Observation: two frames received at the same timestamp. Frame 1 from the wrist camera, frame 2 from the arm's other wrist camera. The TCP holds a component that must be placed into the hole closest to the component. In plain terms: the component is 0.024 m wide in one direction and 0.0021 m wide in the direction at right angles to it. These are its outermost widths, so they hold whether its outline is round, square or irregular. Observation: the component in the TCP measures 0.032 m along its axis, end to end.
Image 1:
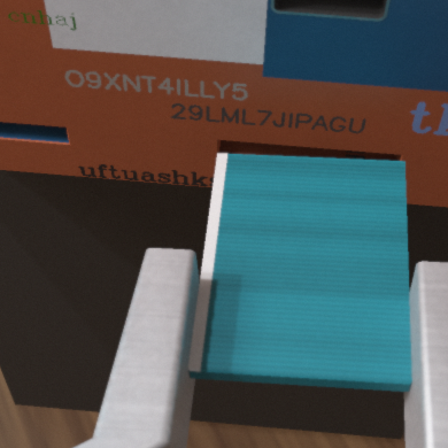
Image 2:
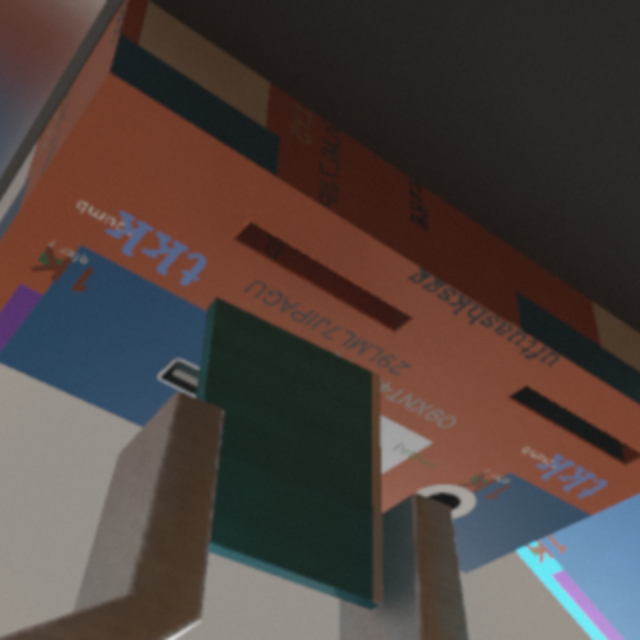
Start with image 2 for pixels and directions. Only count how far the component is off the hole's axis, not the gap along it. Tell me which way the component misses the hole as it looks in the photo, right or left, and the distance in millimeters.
Left, 3.3 millimeters

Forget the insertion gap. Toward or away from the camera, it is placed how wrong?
Too far away from the camera

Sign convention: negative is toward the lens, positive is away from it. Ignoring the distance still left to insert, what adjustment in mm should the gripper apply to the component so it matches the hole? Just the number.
-4.5

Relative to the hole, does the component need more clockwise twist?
Yes.
